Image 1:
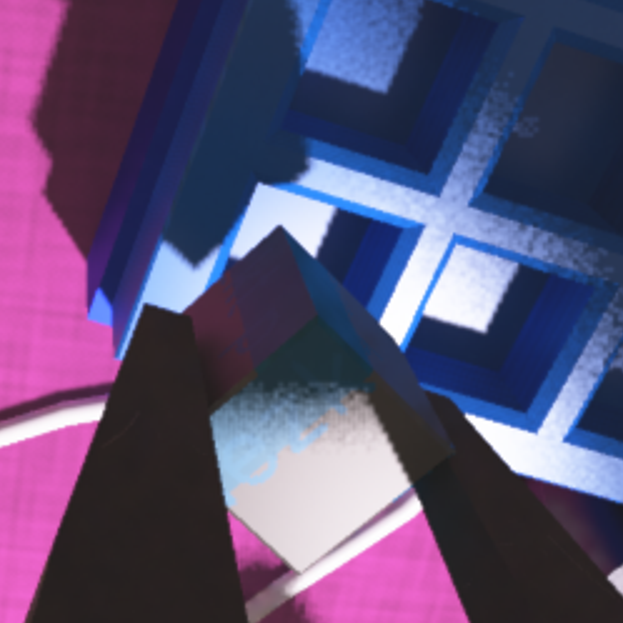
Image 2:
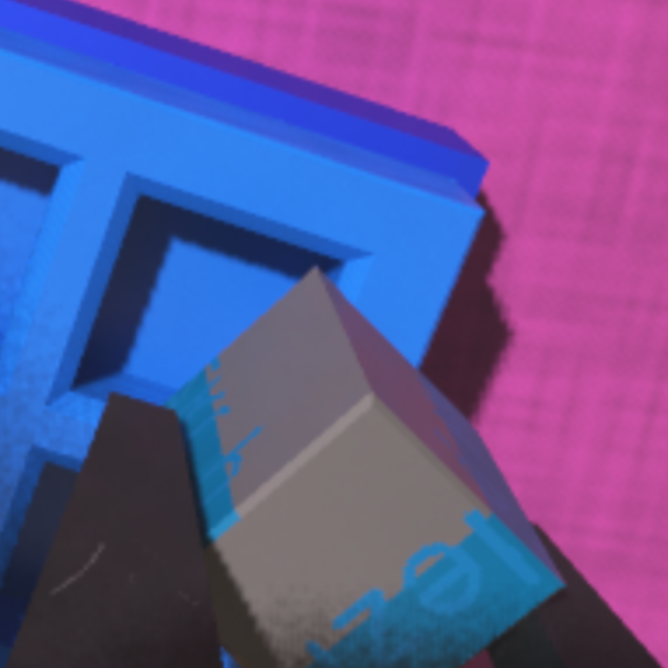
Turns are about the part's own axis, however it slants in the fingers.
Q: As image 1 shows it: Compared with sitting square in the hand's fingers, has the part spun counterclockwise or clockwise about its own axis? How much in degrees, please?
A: clockwise, 27°

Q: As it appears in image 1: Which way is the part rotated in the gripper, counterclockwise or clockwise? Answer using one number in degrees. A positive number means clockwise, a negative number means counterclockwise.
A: +27
